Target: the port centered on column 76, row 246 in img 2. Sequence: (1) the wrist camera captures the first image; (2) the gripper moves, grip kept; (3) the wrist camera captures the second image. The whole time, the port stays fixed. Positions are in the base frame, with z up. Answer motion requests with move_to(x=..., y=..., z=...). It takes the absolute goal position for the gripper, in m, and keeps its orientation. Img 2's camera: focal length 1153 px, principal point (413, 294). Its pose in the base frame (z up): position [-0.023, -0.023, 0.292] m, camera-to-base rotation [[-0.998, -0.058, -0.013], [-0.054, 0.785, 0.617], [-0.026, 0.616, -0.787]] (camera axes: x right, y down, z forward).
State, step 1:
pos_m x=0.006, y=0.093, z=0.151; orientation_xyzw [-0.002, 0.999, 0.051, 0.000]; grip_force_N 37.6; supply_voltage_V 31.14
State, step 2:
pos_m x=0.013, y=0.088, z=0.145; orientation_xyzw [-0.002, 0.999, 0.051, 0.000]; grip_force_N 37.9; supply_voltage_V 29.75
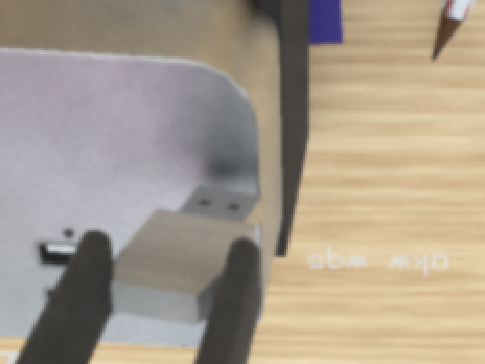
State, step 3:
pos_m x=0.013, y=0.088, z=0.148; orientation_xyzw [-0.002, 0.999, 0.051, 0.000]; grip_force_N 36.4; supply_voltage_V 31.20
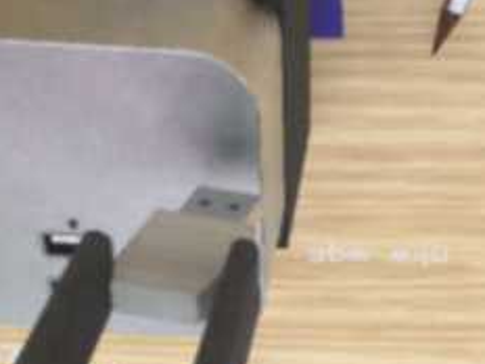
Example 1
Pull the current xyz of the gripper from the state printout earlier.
x=0.013, y=0.088, z=0.148
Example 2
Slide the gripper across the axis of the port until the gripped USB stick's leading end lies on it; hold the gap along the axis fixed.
move_to(x=0.044, y=0.105, z=0.148)
